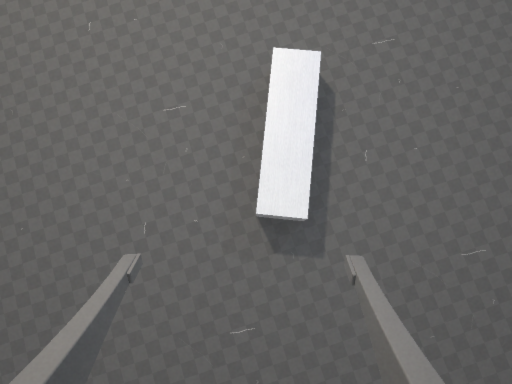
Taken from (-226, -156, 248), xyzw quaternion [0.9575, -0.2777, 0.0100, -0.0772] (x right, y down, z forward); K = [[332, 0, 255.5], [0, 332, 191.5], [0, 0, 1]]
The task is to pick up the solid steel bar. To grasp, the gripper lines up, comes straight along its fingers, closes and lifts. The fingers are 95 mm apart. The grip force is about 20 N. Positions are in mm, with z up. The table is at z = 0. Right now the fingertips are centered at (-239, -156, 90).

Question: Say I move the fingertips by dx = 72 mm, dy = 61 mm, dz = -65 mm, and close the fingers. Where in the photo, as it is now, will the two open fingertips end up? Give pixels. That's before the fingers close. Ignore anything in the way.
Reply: (222, 125) and (358, 124)

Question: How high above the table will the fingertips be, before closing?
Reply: 24 mm

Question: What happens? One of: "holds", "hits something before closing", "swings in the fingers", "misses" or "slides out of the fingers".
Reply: holds
